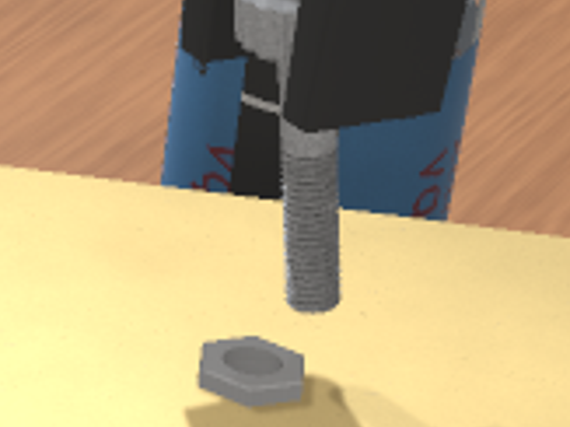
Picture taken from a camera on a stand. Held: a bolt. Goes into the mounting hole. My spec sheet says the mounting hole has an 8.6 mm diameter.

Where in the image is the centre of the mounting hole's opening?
x=252, y=360

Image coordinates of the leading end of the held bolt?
x=313, y=301

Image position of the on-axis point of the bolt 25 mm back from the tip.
x=308, y=145

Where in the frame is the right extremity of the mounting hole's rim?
x=282, y=365

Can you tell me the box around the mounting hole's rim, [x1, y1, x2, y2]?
[222, 346, 282, 375]

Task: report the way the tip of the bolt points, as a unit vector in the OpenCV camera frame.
[0.07, 0.87, 0.48]

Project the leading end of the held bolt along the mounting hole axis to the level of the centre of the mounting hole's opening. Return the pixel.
x=305, y=351

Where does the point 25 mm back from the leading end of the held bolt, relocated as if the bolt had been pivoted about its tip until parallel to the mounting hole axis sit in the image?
x=337, y=141

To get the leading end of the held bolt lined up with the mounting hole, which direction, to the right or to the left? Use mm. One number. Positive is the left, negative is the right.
7.3

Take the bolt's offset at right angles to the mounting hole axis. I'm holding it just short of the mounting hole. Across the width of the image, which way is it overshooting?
To the right.

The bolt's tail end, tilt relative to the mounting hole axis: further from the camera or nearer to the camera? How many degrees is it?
Nearer, 4.9 deg

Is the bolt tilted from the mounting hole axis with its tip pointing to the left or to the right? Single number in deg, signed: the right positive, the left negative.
8.6

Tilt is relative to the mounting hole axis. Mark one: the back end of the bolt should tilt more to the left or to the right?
right

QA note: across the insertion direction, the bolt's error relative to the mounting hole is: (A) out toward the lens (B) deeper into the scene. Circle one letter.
B

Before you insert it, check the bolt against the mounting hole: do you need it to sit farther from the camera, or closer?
Closer
